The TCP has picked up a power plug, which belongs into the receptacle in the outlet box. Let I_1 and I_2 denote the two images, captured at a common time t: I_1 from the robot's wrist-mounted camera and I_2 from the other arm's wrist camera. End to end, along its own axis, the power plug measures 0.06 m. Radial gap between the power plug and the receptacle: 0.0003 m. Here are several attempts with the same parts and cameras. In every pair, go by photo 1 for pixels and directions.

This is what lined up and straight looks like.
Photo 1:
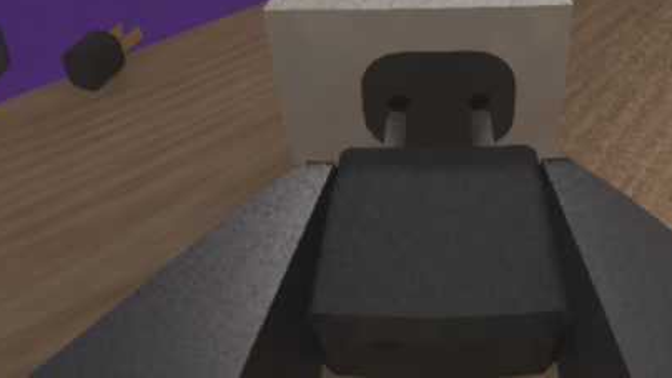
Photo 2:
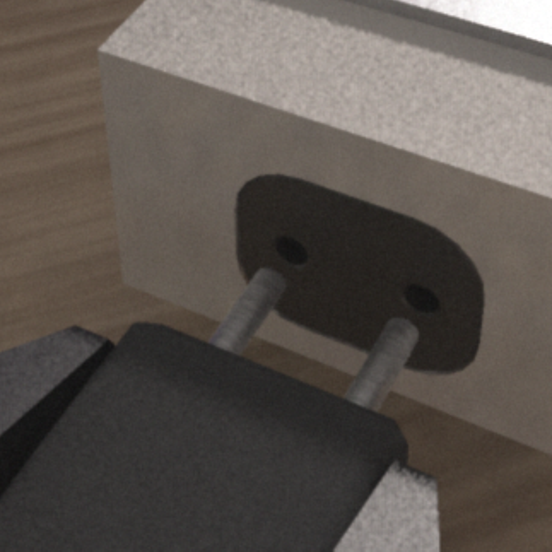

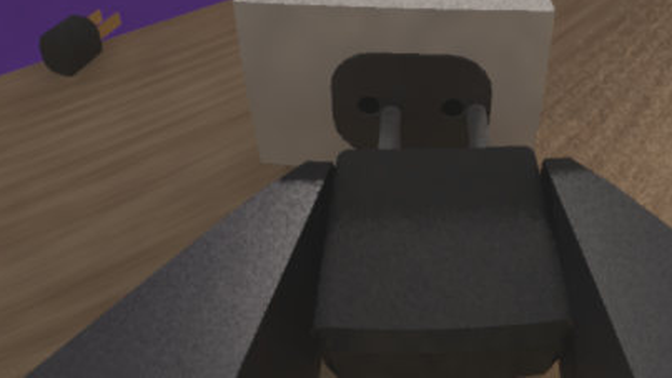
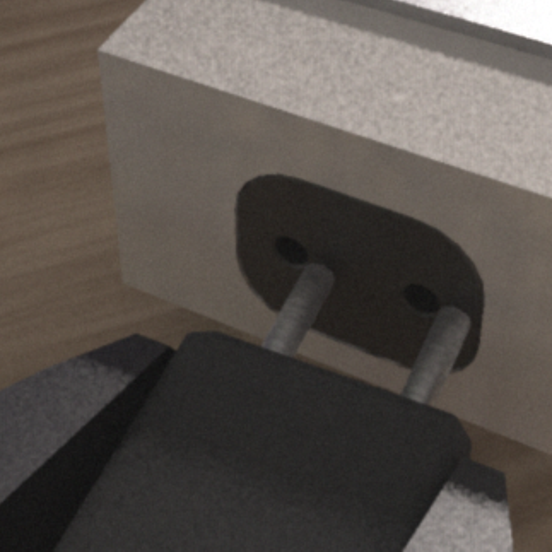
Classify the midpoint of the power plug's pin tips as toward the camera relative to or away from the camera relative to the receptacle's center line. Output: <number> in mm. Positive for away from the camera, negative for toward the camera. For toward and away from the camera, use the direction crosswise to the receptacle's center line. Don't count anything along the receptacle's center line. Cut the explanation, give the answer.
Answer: 0.0

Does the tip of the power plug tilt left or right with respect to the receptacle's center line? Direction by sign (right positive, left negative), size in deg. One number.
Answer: -2

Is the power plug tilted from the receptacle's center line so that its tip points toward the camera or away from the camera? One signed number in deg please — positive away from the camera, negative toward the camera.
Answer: -4

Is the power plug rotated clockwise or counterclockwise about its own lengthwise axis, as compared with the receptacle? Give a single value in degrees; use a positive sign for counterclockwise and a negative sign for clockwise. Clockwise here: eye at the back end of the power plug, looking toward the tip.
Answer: 1

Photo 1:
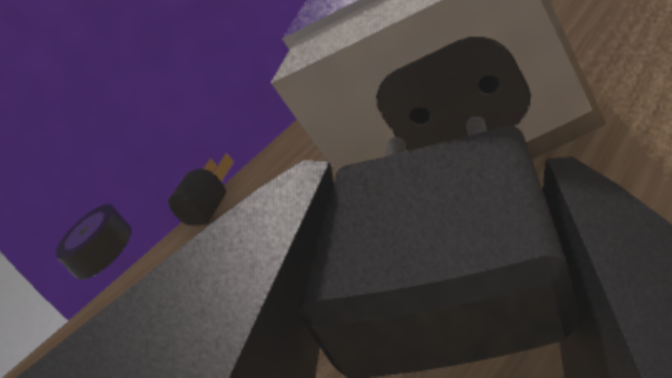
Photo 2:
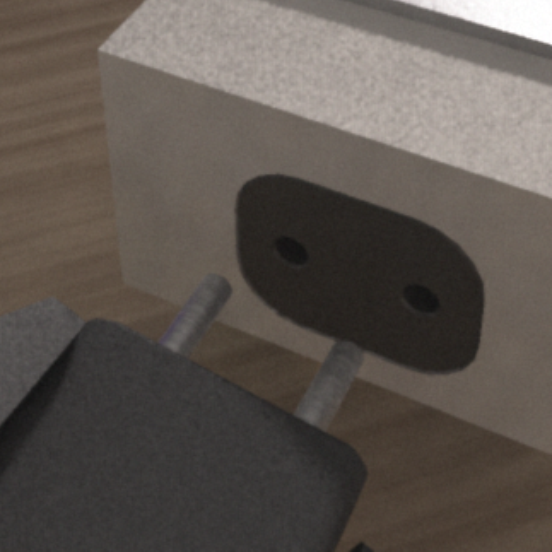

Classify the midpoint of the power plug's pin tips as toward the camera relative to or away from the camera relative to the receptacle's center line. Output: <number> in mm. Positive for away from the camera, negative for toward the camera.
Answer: 2.1

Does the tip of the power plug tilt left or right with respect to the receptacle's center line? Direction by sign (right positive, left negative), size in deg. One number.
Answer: -1

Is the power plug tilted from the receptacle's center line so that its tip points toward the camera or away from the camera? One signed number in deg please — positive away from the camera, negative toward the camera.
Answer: 6

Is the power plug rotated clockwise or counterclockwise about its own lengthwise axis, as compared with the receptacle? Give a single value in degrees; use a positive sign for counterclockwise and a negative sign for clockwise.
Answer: -12
